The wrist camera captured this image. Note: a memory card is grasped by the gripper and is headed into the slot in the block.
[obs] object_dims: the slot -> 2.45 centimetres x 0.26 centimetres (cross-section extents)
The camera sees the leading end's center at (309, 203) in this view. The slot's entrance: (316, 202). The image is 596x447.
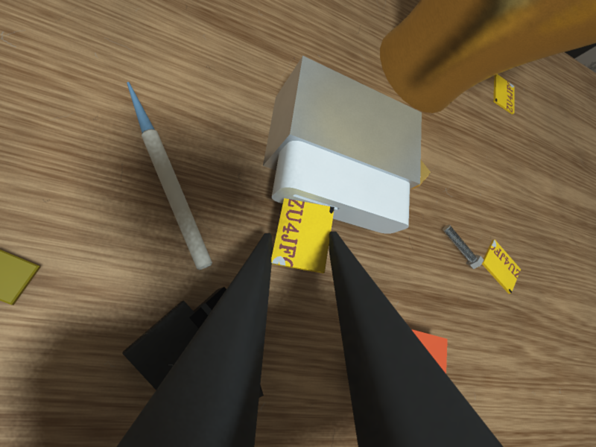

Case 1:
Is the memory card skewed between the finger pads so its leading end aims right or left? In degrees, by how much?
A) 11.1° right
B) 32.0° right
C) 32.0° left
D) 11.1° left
A
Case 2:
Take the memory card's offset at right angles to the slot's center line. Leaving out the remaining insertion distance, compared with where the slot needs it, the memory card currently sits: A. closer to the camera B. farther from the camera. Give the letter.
A
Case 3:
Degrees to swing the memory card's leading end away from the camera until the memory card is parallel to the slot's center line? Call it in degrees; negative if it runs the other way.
-3.3
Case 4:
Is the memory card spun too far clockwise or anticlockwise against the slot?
anticlockwise
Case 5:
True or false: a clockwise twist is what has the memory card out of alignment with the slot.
False
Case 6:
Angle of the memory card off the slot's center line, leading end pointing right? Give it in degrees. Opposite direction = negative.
2.3
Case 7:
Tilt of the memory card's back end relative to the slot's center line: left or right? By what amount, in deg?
2.3° left
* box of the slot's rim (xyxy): [292, 194, 340, 209]
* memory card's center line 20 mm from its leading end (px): (302, 242)
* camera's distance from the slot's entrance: 16.8 cm
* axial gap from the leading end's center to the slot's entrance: 1.9 mm
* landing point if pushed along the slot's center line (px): (309, 199)
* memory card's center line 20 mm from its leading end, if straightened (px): (303, 243)
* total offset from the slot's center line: 4.1 mm
